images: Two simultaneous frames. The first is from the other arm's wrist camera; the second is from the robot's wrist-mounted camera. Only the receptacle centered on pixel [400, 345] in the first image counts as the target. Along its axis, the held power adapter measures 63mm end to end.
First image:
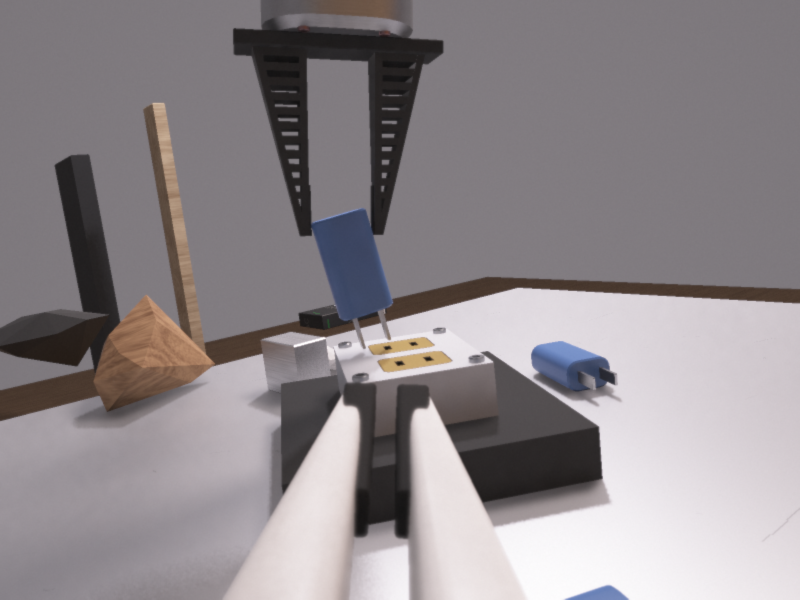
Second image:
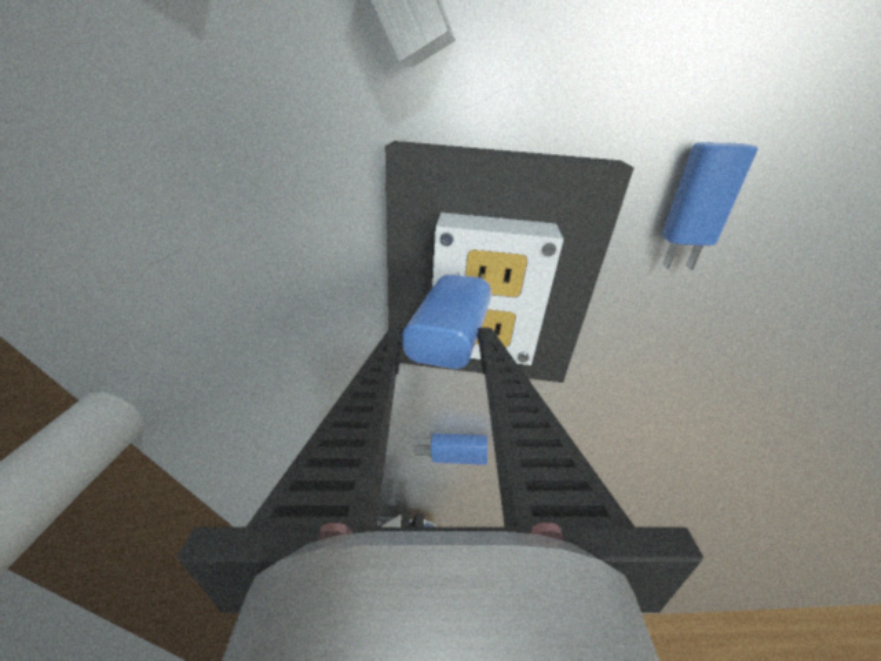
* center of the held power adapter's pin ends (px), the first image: (376, 343)
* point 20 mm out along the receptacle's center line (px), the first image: (395, 305)
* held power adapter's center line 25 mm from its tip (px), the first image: (361, 293)
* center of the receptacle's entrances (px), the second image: (494, 274)
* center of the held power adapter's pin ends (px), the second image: (470, 278)
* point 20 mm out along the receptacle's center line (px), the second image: (495, 292)
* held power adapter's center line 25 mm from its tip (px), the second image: (459, 300)
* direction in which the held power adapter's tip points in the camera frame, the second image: [0.27, -0.52, 0.81]
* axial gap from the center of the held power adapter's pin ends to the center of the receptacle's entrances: 3.3 mm
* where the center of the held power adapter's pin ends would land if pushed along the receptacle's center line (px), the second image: (470, 275)
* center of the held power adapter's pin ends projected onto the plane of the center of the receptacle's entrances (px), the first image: (377, 350)
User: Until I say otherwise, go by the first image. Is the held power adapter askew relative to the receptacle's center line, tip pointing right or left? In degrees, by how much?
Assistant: right, 9.4°
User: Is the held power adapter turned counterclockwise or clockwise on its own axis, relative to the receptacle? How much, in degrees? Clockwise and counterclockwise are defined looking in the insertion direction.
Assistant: counterclockwise, 3.6°
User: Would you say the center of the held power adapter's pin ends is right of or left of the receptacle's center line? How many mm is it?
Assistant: left, 11.4 mm
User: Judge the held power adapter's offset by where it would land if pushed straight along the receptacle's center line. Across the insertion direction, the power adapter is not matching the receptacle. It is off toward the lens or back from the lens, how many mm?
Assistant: Toward the lens, 3.5 mm.
